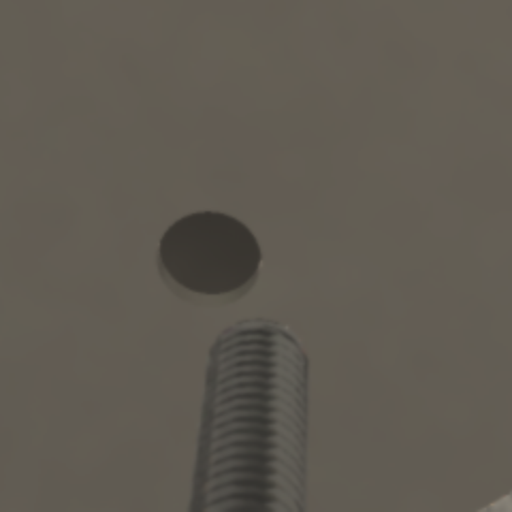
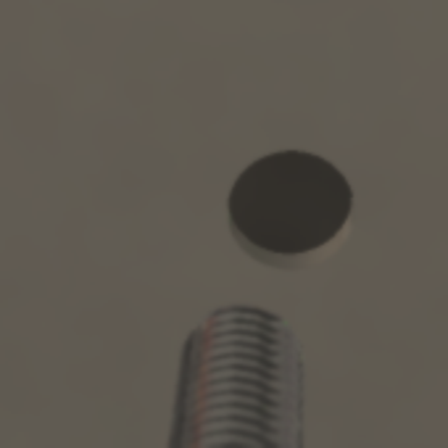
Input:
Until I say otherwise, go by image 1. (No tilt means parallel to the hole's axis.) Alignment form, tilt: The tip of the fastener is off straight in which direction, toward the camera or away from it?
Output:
The tip is off straight by 3° toward the camera.

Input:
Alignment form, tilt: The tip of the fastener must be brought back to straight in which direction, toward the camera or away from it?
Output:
The tip must be brought back 3° away from the camera.

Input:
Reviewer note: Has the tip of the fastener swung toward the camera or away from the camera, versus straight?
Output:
The tip has swung 3° toward the camera.

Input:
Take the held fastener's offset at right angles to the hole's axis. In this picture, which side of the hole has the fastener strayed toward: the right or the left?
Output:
It has strayed toward the right.

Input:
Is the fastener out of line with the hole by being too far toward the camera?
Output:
No

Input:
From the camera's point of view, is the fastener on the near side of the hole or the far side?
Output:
The far side.

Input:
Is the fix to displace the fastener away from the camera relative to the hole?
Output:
No
